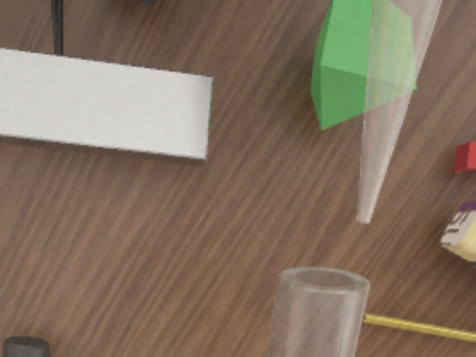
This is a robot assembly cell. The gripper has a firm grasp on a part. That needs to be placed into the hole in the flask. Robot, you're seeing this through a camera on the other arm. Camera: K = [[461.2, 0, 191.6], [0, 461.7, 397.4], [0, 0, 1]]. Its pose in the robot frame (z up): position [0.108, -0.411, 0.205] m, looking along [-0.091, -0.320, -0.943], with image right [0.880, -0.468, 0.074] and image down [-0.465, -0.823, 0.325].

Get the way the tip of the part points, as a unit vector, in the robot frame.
[-0.48, -0.86, -0.17]
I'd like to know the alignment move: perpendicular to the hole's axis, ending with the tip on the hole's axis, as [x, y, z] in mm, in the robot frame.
[-4.0, 2.8, -2.6]
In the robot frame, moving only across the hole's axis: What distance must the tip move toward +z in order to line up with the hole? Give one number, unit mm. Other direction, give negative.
-2.6
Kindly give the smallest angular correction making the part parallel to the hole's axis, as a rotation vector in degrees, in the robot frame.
[1, -1, 1]
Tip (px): (362, 222)
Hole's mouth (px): (323, 277)
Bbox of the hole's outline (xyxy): [293, 270, 354, 286]
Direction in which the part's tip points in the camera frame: [-0.04, 0.88, 0.48]
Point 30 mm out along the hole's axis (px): (352, 106)
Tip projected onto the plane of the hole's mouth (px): (351, 281)
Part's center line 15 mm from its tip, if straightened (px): (380, 130)
